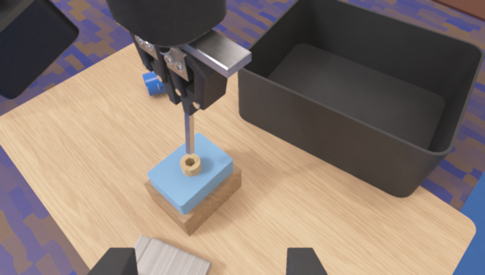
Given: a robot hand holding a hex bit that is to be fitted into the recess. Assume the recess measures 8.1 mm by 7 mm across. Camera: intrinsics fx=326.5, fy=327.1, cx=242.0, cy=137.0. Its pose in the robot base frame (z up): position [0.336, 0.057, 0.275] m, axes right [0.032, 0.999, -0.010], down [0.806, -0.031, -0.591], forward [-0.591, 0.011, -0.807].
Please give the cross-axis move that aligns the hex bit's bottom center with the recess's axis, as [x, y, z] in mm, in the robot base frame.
[1.3, -1.6, 0.0]
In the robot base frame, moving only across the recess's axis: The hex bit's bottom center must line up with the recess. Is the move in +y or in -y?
-y
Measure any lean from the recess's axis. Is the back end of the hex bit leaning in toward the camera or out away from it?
away
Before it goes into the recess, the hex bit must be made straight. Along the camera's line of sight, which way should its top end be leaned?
Toward the camera
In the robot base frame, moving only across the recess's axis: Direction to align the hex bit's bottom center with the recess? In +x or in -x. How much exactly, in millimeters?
+x, 1.3 mm
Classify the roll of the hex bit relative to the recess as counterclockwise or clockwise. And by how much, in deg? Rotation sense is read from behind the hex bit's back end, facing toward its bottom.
Hard to tell from this view: somewhere between 17° clockwise and 13° counterclockwise. I'd look again from closer, or from another side.
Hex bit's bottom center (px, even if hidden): (190, 151)
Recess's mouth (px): (190, 161)
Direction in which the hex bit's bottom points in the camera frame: [-0.09, 0.71, 0.70]
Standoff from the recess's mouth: 12.1 mm
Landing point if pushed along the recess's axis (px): (192, 160)
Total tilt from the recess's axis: 11°
